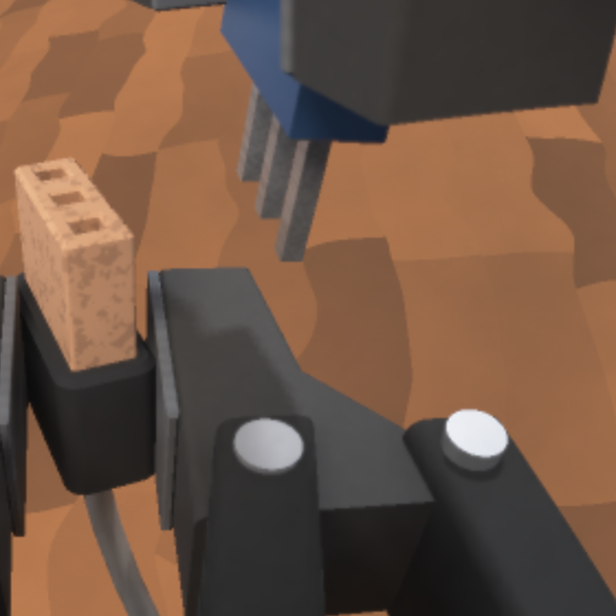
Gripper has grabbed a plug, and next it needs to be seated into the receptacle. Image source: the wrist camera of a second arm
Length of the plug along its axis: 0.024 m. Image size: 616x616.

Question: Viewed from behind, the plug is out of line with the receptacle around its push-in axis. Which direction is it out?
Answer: Clockwise
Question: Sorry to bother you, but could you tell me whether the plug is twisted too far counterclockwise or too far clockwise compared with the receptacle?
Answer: Clockwise
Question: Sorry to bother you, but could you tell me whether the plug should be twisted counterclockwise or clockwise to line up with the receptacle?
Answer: Counterclockwise
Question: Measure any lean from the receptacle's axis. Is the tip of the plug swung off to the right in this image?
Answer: No.
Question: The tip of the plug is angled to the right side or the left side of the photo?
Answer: It is angled to the left side.
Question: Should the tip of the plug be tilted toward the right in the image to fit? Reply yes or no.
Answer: yes
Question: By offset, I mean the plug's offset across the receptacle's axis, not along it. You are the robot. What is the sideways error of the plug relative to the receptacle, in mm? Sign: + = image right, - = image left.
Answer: +15 mm
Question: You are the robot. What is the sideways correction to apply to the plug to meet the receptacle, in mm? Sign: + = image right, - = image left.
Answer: -15 mm
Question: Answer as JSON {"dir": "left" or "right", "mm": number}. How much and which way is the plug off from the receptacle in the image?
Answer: {"dir": "right", "mm": 15}
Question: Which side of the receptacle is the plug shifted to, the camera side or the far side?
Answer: The camera side, 7 mm.
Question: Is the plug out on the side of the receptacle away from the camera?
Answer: No
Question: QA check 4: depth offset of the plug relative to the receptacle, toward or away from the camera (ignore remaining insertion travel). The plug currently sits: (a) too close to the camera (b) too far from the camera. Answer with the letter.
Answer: a
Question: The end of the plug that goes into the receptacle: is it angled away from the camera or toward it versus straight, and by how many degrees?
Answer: Away from the camera, 6°
